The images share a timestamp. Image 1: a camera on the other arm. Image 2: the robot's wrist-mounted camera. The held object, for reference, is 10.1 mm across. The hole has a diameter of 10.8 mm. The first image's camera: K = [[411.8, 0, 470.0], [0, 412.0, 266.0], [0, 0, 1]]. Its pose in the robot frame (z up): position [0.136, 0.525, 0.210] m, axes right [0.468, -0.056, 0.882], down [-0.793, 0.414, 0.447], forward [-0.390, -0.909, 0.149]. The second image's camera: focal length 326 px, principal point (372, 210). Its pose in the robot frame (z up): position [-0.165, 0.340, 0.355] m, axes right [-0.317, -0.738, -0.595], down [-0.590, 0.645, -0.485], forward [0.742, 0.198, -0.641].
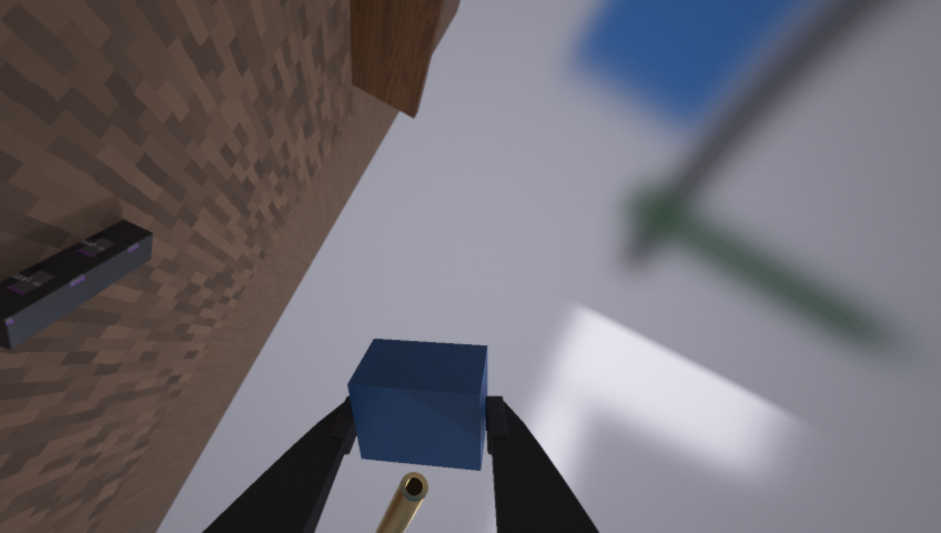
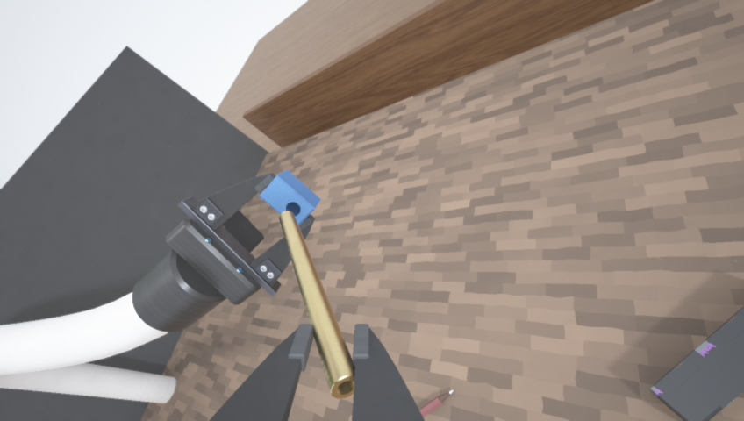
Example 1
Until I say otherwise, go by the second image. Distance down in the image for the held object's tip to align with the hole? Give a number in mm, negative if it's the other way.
1.4
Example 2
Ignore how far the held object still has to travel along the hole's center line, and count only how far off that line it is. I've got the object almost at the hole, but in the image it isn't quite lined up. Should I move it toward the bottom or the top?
bottom
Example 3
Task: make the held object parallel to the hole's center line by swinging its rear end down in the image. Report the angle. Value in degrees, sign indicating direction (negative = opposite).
-8.8
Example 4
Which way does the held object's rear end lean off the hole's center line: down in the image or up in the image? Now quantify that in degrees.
8.8° down
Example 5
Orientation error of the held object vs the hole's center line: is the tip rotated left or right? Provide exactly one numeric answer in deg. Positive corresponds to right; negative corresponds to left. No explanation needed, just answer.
-21.1
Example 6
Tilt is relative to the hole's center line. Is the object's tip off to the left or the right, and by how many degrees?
The left, 21.1°
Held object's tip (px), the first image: (414, 486)
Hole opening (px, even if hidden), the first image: (407, 439)
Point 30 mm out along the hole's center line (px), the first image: (414, 500)
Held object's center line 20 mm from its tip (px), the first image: (401, 510)
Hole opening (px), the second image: (293, 209)
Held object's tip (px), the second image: (287, 217)
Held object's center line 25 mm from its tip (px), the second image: (293, 235)
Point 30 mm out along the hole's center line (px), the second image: (282, 221)
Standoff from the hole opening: 25.7 mm
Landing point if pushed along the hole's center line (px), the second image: (295, 207)
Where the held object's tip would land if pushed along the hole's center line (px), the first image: (408, 433)
